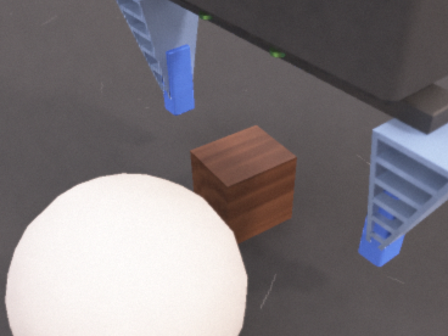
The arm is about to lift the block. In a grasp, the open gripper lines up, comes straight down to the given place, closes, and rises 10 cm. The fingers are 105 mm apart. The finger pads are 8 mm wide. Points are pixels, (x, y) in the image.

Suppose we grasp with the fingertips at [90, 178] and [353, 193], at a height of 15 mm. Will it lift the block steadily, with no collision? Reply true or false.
true
